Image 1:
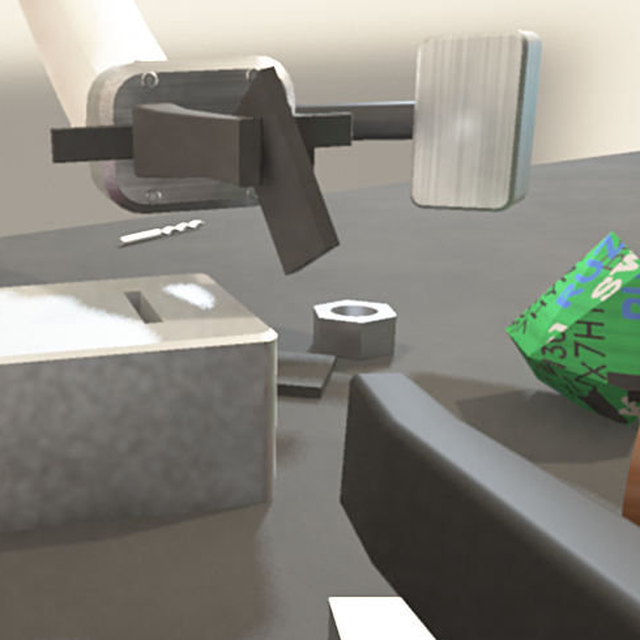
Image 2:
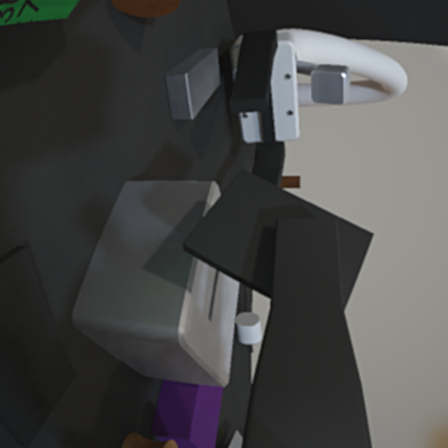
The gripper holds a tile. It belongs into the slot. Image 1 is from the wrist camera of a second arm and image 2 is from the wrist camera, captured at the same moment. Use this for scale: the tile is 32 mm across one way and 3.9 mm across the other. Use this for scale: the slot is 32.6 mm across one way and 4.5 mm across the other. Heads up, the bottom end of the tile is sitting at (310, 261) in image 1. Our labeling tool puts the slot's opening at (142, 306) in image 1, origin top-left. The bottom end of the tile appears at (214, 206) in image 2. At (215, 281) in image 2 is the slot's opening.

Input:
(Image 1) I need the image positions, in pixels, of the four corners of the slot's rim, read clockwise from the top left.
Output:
(123, 292), (139, 290), (163, 322), (144, 323)
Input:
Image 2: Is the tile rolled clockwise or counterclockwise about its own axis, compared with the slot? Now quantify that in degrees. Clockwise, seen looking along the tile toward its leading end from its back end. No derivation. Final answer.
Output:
1 degree counterclockwise
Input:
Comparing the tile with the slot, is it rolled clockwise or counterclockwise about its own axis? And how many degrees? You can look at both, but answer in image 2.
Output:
1 degree counterclockwise
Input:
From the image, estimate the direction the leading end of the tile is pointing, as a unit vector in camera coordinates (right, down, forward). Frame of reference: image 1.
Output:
[0.32, 0.94, -0.07]
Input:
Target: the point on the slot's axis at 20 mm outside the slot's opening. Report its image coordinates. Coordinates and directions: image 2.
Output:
(266, 283)
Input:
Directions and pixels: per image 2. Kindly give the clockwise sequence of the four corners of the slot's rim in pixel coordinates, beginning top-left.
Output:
(220, 244), (222, 250), (211, 322), (208, 317)
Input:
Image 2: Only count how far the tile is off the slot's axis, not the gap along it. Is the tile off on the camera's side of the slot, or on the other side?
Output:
the camera's side
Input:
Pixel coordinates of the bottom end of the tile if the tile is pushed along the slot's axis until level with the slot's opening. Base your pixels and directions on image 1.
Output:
(310, 294)
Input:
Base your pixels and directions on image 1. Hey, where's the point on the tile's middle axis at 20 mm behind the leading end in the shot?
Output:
(283, 186)
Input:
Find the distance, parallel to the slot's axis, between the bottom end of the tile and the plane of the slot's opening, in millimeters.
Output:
8.4 mm
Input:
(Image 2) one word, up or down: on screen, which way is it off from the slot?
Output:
up
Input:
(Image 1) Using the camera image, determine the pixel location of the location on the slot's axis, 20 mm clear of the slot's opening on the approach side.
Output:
(139, 225)
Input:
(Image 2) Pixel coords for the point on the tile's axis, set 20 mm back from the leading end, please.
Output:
(274, 238)
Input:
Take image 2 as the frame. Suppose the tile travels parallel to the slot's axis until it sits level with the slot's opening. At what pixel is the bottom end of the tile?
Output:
(187, 206)
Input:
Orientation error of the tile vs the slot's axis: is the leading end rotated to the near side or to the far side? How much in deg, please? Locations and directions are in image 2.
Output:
1 degree to the far side
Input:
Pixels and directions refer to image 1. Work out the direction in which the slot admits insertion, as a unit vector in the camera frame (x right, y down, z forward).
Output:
[0.04, 0.95, 0.30]
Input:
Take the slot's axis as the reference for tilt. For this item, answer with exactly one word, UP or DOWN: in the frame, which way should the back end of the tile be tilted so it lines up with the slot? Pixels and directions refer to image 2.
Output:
UP
